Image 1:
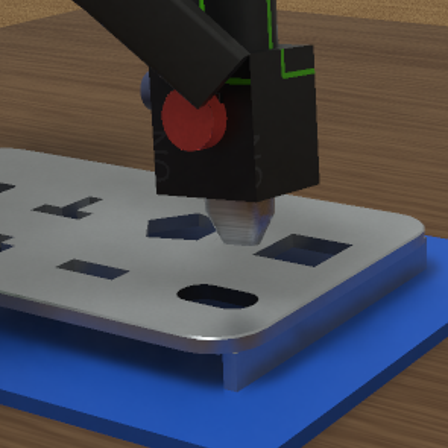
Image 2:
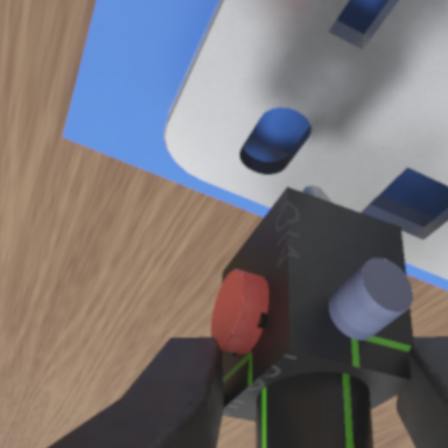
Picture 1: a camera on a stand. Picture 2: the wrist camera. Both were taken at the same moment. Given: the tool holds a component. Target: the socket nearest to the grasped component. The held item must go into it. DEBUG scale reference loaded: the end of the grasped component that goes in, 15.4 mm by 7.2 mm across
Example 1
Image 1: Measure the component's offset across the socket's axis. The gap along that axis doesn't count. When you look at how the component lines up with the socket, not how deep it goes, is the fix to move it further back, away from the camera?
No
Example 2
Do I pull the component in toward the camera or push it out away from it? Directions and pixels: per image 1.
Pull it in toward the camera, 6 mm.
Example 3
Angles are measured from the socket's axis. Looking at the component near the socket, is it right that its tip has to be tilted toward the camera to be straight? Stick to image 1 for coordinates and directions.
No
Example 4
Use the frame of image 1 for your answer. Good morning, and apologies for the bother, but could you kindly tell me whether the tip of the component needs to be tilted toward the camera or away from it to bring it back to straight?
Away
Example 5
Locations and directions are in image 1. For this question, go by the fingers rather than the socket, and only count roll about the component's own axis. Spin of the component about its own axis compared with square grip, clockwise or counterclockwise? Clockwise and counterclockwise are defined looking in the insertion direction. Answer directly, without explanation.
clockwise
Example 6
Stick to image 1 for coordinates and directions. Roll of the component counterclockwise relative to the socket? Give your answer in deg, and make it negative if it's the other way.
-1
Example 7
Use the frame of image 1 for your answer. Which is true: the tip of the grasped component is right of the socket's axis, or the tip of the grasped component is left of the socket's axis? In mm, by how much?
right, 5 mm
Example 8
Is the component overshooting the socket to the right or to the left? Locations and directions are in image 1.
right
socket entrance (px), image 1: (217, 296)
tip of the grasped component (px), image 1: (241, 243)
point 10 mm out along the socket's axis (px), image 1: (215, 248)
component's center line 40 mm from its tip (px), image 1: (231, 42)
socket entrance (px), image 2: (274, 143)
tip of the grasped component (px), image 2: (305, 200)
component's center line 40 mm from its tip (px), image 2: (312, 406)
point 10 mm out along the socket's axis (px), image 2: (266, 187)
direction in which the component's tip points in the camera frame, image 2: [0.01, -0.90, 0.43]
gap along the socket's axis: 9 mm
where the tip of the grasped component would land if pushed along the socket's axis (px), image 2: (310, 162)
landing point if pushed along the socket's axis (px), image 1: (243, 284)
